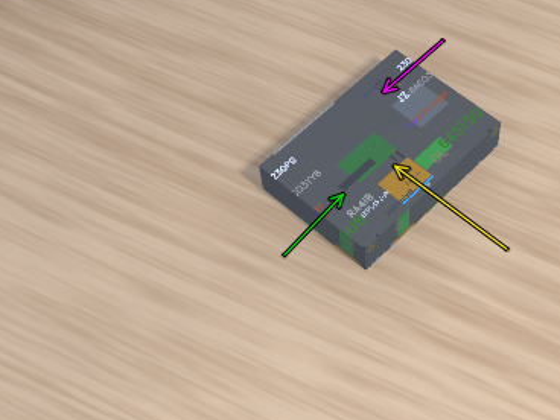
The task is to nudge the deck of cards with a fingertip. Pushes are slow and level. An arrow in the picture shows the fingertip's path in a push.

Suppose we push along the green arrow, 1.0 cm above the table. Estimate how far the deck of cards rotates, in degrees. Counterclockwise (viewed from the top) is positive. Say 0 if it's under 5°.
0
